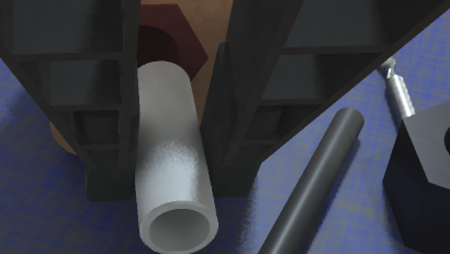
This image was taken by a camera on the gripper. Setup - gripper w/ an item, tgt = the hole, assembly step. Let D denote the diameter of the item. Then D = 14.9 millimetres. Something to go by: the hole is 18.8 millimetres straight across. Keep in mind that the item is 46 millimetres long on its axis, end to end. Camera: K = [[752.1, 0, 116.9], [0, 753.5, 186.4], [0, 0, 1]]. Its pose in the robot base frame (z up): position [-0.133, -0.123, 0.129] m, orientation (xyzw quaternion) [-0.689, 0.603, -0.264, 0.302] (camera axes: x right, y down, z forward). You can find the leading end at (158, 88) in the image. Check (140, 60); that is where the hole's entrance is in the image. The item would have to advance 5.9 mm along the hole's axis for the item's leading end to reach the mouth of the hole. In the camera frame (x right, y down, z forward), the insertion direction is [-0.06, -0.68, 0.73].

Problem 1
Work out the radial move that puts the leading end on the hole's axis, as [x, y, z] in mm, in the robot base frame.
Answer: [-0.7, 3.8, 3.8]
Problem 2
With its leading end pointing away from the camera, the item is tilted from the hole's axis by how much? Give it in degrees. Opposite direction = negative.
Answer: 0
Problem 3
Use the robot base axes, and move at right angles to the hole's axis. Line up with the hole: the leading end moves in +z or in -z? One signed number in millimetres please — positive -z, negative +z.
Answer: -3.8
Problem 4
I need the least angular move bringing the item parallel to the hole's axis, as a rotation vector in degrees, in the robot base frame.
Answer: [0, 0, 1]
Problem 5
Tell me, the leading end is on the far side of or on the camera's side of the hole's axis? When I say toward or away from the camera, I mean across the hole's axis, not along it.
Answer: far side
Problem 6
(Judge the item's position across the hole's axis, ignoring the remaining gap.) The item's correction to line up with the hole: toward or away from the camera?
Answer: Toward
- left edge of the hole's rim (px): (100, 67)
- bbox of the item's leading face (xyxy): [126, 61, 190, 113]
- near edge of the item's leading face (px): (154, 61)
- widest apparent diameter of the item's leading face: 64 px
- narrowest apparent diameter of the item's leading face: 52 px
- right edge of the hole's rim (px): (179, 54)
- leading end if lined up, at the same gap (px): (142, 75)
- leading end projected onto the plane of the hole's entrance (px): (156, 73)
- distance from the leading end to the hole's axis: 5.4 mm
